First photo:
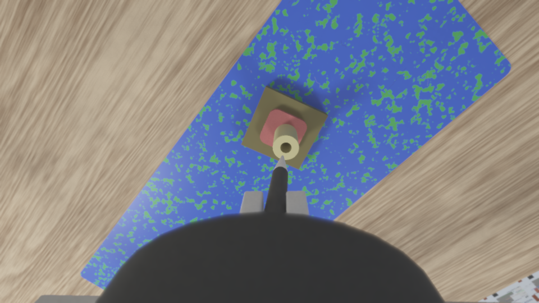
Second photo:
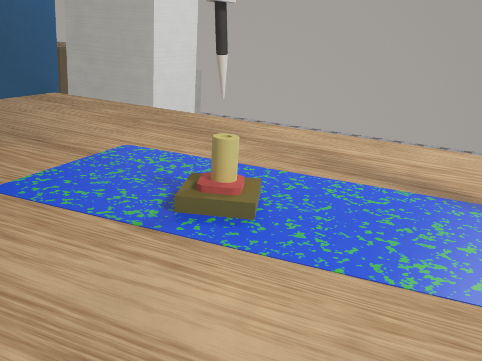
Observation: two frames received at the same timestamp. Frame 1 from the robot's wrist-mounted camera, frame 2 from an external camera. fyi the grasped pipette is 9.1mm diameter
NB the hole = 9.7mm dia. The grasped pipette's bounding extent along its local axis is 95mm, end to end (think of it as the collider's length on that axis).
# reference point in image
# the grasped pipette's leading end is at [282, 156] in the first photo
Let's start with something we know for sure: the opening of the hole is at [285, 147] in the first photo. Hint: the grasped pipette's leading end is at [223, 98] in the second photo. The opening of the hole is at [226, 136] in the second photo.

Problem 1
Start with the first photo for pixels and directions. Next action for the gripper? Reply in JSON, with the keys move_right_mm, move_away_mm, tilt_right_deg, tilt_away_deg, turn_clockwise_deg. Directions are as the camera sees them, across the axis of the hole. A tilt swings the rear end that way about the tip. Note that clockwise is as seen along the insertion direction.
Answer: {"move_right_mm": 2.6, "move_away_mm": 4.9, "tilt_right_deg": 2, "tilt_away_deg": 5, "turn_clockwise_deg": 0}
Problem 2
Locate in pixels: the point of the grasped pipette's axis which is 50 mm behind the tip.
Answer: [278, 184]
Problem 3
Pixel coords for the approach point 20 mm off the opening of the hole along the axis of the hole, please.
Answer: [286, 156]
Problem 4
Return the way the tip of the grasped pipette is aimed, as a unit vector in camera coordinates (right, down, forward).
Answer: [0.09, -0.27, 0.96]
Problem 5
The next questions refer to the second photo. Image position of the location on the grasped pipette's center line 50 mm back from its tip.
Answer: [221, 34]
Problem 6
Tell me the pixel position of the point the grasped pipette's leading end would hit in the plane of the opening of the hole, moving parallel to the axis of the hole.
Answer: [221, 137]
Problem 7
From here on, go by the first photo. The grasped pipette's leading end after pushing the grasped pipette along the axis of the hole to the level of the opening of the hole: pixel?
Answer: [282, 142]
